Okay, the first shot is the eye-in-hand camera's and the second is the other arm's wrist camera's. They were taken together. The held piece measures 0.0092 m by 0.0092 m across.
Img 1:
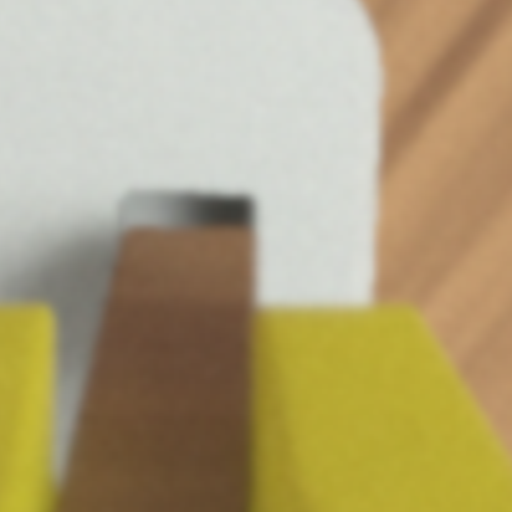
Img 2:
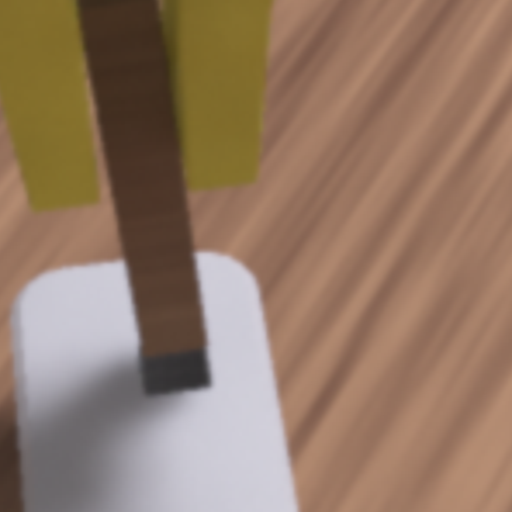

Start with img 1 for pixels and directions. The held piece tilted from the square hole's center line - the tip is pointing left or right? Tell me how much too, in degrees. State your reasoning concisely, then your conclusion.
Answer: Tip at (189, 292)
30 mm back along its center line: (170, 440)
If it were straight, that would be at (197, 441)
The difference has a component of 27.0 px left
At about 17.99 px/mm, that's 27.0 / 17.99 = 1.5 mm
Its tail end leans asin(1.5 / 30) = 3° that way, so its tip points right
So: 3 degrees right

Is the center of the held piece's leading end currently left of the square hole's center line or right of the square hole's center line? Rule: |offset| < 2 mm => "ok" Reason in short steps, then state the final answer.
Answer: Tip at (189, 292), square hole at (186, 258)
Gap along the axis ≈ 8.5 mm
Pushed straight in, it lands at (187, 259)
Its miss has a component of 1.0 px right
Scale that way ≈ 13.97 px/mm
Offset = 1.0 / 13.97 = 0.1 mm
So: ok

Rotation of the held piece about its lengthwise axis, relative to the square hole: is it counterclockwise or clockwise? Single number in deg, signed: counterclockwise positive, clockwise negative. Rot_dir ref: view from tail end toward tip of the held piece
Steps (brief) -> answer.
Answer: Across its tip, its midline runs from (122, 291) to (257, 293)
Matched to the square hole, that would run from (122, 290) to (257, 294)
So it's rolled about 1° counterclockwise
So: +1
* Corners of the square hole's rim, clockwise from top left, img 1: (120, 192), (255, 194), (252, 324), (118, 322)
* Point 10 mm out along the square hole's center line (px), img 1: (188, 297)
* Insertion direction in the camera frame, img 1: [0.00, -0.28, 0.96]
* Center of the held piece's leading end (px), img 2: (171, 326)
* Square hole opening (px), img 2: (174, 364)
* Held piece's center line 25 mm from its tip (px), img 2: (150, 202)
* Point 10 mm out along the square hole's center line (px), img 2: (170, 319)
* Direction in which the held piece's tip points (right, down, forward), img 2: [0.13, 0.61, 0.78]
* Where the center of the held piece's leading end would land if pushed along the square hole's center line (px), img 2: (175, 364)
